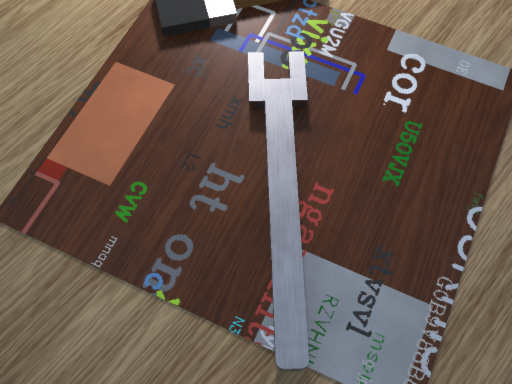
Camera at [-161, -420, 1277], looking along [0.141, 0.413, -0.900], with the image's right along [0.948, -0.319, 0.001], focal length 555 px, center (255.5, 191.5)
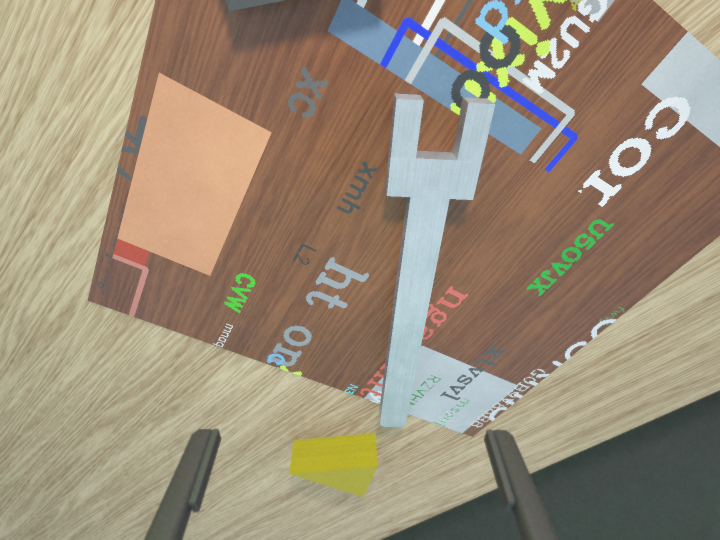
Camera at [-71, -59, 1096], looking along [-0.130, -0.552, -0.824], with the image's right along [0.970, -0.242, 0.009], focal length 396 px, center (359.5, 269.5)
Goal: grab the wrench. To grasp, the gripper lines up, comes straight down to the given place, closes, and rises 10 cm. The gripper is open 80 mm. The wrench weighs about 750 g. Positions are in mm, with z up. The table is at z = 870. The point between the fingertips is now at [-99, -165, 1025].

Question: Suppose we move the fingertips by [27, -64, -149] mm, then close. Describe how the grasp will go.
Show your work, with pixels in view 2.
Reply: Open fingertips: [357, 284] and [472, 285]
Their height above the table: 6 mm
Way in: clear.
The fingers overlap it by 8 mm from their tips.
Width at the pads: 22 mm
Once gripped, the pads press on it head-on.
Weight: about 750 g
Center of mass: [412, 289], 3 mm horizontally from the middle of where it's gripped
The pads can hold that.
Answer: It's held firmly, and lifts cleanly.

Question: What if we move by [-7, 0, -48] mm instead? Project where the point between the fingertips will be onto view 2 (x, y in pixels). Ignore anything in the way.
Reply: [336, 327]

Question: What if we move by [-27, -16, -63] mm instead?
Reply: [305, 338]

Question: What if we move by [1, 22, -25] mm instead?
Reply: [339, 323]

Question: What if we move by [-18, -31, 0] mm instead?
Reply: [325, 491]
